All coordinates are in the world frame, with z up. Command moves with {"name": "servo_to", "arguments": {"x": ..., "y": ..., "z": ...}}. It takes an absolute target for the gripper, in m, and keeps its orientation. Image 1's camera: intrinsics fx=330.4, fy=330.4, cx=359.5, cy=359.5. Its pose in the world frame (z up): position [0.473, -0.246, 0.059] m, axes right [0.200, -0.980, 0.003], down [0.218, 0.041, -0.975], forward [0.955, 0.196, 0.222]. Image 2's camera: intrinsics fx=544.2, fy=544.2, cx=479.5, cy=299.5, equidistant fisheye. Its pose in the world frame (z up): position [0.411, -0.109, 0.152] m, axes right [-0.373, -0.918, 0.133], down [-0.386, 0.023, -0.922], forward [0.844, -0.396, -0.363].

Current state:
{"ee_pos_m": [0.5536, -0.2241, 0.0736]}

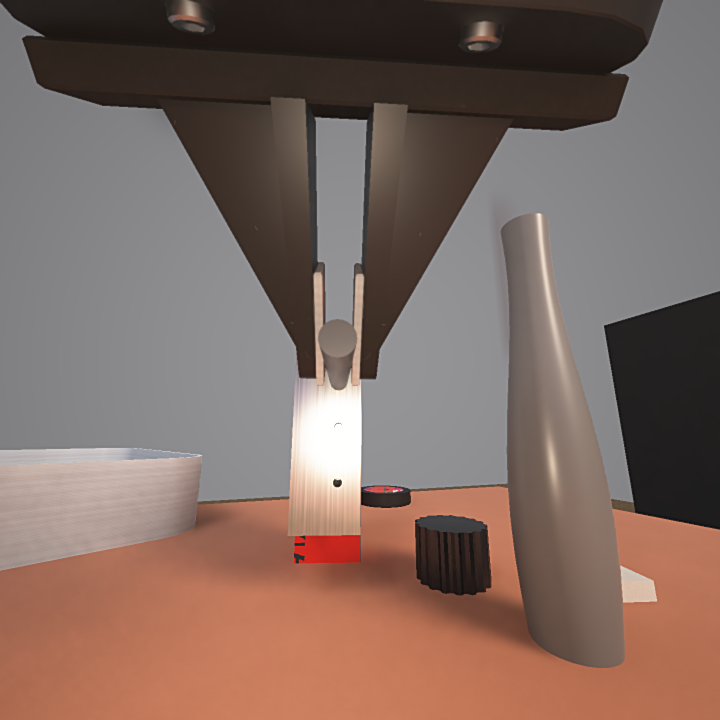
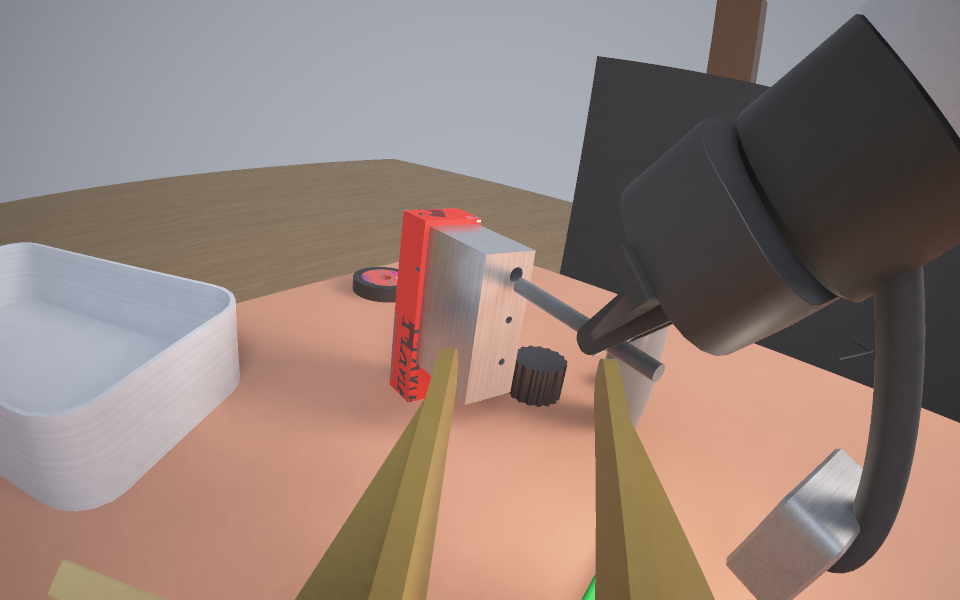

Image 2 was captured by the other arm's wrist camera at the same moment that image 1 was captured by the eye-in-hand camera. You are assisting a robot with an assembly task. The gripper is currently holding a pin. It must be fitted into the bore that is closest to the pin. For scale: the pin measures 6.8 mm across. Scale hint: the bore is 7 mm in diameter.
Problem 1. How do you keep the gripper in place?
{"name": "servo_to", "arguments": {"x": 0.5536, "y": -0.2241, "z": 0.0736}}
